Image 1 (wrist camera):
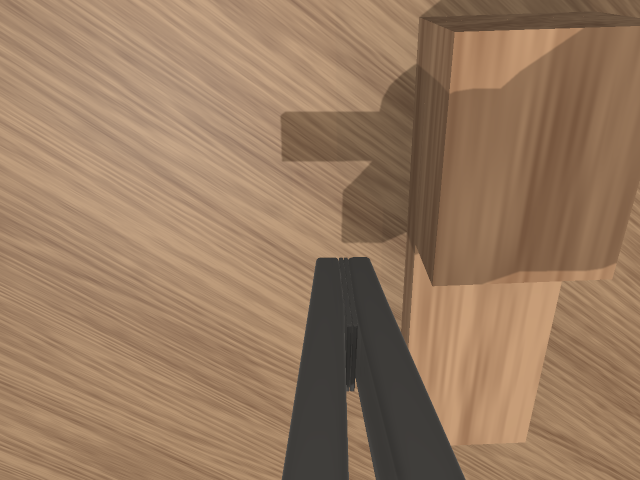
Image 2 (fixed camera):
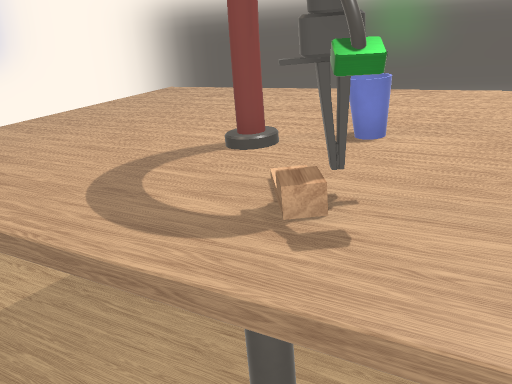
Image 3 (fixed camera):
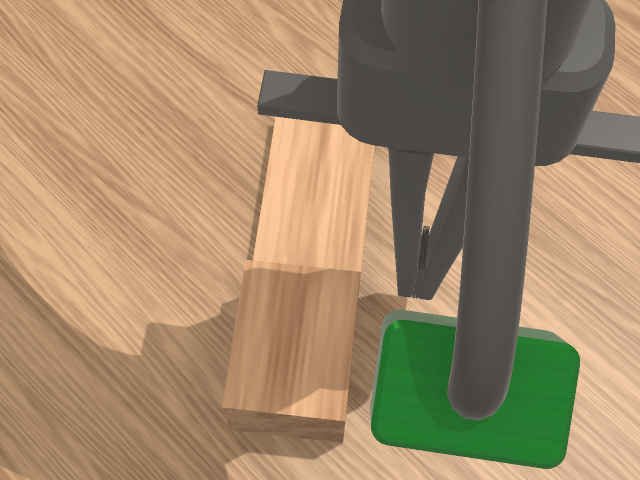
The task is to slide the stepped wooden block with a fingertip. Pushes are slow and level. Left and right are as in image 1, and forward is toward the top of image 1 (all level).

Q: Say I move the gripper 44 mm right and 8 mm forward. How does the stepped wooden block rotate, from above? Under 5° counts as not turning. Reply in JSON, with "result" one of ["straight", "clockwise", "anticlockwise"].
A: {"result": "straight"}
